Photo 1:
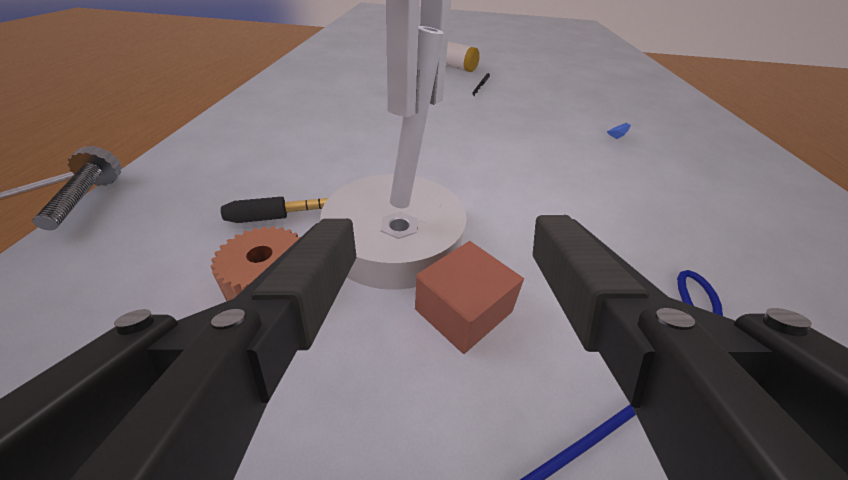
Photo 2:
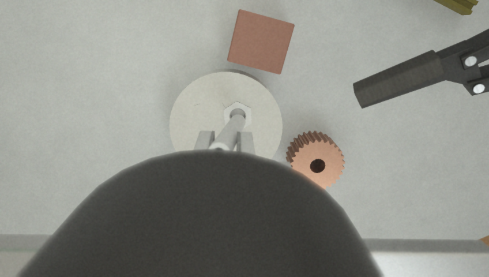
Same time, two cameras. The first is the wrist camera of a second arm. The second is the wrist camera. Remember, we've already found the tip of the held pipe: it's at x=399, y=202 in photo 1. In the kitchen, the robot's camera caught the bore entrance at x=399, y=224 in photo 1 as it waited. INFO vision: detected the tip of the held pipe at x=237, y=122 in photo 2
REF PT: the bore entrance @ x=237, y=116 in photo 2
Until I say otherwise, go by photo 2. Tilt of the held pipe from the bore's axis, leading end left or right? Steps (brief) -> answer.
Leading end at x=237, y=122
50 mm back along its center line: x=227, y=139
If it were straight, that would be at x=238, y=148
The difference has a component of 11.3 px left
At about 1.97 px/mm, that's 11.3 / 1.97 = 5.7 mm
Its rear end leans asin(5.7 / 50) = 7° that way, so its leading end points right
Final answer: Right
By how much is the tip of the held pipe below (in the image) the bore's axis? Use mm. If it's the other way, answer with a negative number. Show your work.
Leading end at x=237, y=122, bore at x=237, y=116
Gap along the axis ≈ 13.8 mm
Pushed straight in, it lands at x=237, y=116
Its miss has a component of 0.0 px toward the bottom of the picture
Scale that way ≈ 1.4 px/mm
Offset = 0.0 / 1.4 = 0.0 mm
Final answer: 0.0
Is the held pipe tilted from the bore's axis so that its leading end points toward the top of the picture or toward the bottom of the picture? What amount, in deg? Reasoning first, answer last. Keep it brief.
Leading end at x=237, y=122
50 mm back along its center line: x=227, y=139
If it were straight, that would be at x=238, y=148
The difference has a component of 8.6 px toward the top of the picture
At about 1.86 px/mm, that's 8.6 / 1.86 = 4.6 mm
Its rear end leans asin(4.6 / 50) = 5° that way, so its leading end points toward the bottom of the picture
Final answer: Down, 5°
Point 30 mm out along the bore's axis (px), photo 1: x=399, y=174
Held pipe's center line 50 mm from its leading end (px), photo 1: x=417, y=101
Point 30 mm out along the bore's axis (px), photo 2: x=238, y=129
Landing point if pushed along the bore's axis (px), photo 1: x=399, y=224
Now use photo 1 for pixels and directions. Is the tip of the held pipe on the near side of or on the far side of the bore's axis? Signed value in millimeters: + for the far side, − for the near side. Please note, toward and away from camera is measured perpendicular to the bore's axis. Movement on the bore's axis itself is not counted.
0.0
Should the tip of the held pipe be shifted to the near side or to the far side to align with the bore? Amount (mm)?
0.0 mm
